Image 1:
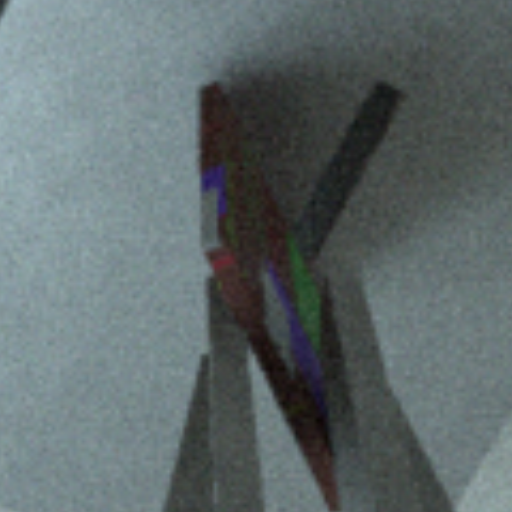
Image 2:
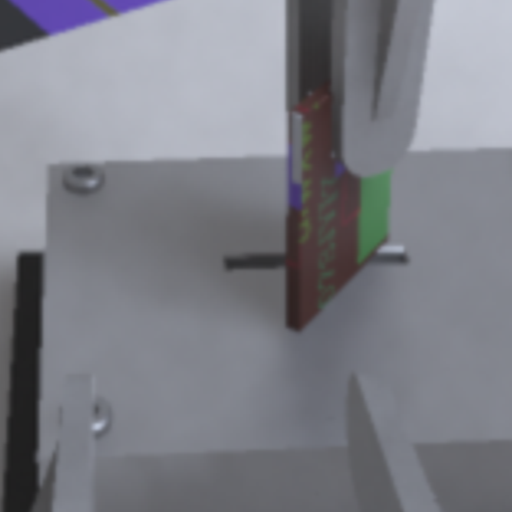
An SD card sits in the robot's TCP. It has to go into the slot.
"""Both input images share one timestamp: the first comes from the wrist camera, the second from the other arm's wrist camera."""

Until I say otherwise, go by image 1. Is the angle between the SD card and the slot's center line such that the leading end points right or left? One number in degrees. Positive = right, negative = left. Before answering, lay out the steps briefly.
Leading end at (261, 194)
30 mm back along its center line: (278, 365)
If it were straight, that would be at (263, 368)
The difference has a component of 15.2 px right
At about 13.28 px/mm, that's 15.2 / 13.28 = 1.1 mm
Its rear end leans asin(1.1 / 30) = 2° that way, so its leading end points left
=> -2
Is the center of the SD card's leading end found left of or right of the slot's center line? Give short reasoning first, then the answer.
Leading end at (261, 194), slot at (327, 200)
Gap along the axis ≈ 0.2 mm
Pushed straight in, it lands at (261, 193)
Its miss has a component of 65.8 px left
Scale that way ≈ 10.75 px/mm
Offset = 65.8 / 10.75 = 6.1 mm
=> Left
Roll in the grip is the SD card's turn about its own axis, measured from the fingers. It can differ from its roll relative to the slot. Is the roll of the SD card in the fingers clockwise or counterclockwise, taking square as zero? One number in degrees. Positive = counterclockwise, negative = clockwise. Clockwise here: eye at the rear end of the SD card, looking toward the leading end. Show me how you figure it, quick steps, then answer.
Across its leading end, its midline runs from (250, 198) to (271, 189)
Square in the fingers, that would run from (249, 194) to (272, 194)
So it's rolled about 24° counterclockwise
=> 24
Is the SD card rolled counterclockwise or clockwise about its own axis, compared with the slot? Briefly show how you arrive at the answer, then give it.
Across its leading end, its midline runs from (250, 198) to (271, 189)
Matched to the slot, that would run from (251, 189) to (271, 198)
So it's rolled about 51° counterclockwise
=> Counterclockwise
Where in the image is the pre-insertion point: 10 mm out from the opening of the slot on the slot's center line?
(332, 250)
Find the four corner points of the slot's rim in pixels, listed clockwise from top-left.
(376, 82), (403, 95), (280, 313), (253, 300)
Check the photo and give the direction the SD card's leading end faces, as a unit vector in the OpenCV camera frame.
[0.01, -0.22, 0.98]
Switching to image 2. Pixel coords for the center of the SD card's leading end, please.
(338, 283)
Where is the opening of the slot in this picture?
(315, 258)
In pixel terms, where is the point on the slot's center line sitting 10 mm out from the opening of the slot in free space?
(318, 199)
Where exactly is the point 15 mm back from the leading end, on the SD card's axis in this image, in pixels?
(341, 189)
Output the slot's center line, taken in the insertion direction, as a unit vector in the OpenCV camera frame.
[0.02, 0.89, 0.46]
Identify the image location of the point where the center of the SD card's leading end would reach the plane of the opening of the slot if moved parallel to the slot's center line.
(338, 284)
